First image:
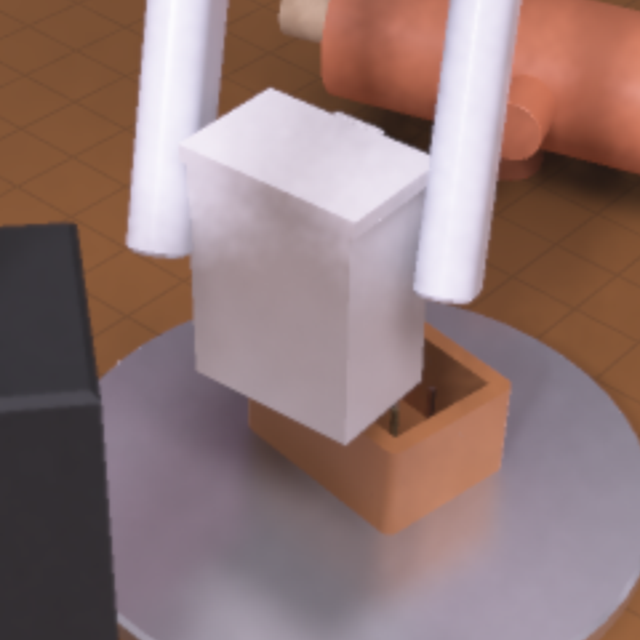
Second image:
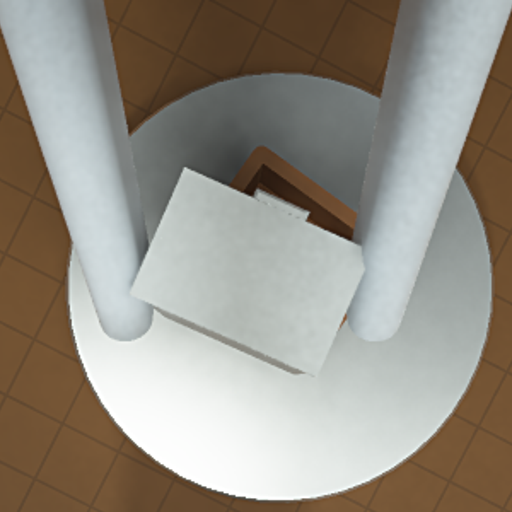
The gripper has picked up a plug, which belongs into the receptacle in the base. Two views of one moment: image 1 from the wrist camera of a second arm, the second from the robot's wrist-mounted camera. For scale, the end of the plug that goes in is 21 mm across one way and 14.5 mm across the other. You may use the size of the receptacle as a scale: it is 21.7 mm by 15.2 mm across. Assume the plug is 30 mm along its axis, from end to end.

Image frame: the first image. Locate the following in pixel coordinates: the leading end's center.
(309, 377)
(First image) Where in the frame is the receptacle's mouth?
(379, 363)
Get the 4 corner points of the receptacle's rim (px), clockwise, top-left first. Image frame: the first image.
(270, 343), (365, 295), (489, 383), (395, 437)
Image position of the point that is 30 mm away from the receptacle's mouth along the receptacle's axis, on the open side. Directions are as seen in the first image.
(393, 147)
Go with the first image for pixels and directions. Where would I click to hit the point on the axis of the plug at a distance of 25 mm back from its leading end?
(310, 191)
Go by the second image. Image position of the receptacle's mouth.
(292, 246)
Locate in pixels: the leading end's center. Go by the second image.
(249, 301)
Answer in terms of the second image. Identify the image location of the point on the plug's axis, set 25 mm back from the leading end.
(250, 278)
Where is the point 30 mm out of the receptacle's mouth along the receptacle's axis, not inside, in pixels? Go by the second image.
(314, 204)
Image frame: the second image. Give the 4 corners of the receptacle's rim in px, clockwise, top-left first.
(262, 163), (379, 247), (320, 329), (204, 246)
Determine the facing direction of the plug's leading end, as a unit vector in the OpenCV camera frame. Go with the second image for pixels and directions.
[0.00, -0.04, 1.00]
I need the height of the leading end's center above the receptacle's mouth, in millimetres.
3 mm
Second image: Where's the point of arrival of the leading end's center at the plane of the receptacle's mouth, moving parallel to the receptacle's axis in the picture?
(249, 303)
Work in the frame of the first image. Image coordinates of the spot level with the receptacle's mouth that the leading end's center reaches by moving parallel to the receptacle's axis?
(308, 398)
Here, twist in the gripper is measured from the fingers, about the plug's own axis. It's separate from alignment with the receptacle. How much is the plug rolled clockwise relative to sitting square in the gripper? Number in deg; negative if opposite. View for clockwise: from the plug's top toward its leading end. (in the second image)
24
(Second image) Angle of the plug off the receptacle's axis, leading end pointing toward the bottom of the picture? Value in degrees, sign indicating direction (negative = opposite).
1
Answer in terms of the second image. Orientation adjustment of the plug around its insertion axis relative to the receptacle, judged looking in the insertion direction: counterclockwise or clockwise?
clockwise
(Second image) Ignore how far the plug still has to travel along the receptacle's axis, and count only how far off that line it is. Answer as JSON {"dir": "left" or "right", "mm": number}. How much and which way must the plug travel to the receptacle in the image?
{"dir": "right", "mm": 7}
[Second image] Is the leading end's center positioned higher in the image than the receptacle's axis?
No
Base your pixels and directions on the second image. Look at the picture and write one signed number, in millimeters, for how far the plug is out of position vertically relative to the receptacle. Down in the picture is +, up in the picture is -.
+9 mm
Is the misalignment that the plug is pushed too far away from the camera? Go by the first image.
No
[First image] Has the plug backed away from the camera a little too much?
No
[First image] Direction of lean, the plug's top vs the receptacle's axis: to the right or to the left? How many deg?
Left, 1°
